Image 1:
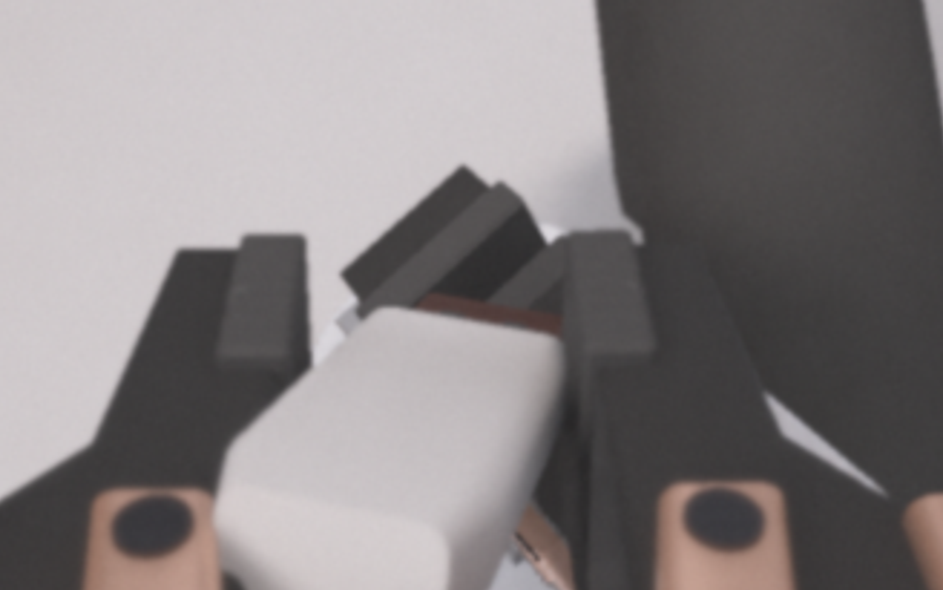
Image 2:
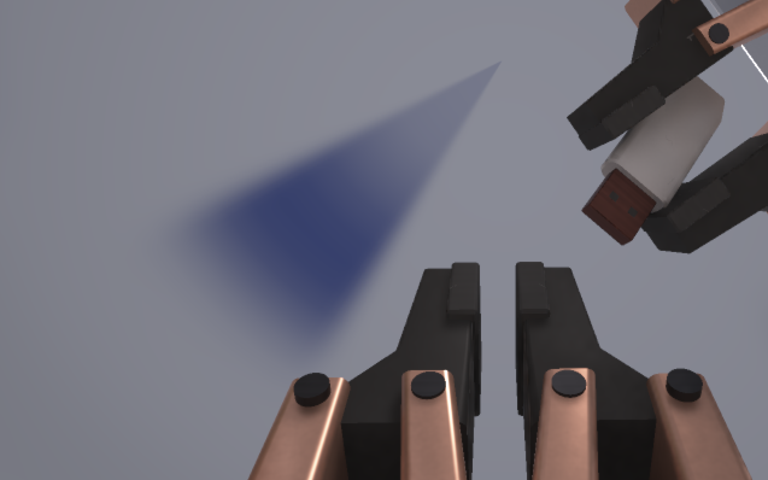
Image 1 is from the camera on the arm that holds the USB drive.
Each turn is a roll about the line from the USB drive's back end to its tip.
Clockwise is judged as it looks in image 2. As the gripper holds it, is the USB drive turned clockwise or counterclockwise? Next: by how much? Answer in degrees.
7° counterclockwise
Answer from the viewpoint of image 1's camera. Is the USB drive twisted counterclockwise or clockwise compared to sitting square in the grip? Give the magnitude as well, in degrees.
7° clockwise
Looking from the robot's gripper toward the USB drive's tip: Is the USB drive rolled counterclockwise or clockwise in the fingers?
clockwise
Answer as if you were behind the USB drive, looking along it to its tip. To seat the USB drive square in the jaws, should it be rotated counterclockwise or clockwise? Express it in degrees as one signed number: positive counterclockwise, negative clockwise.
7
